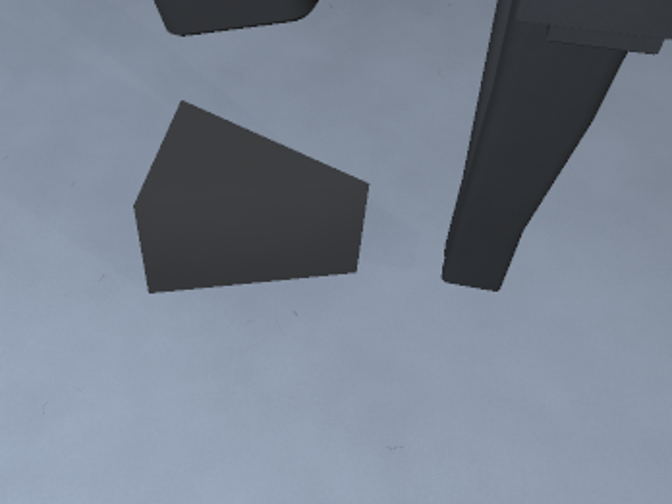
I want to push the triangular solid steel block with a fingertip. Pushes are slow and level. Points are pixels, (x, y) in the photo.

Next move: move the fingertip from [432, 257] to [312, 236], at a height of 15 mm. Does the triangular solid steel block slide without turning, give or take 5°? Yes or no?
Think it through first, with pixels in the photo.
In the photo, it goes mostly left.
The center of mass is at [229, 208]. Projected to the push's height, it's at [229, 219].
The push's line passes through the center of mass.
Pushing left, through the center of mass, slides it with almost no turn.
Answer: Yes
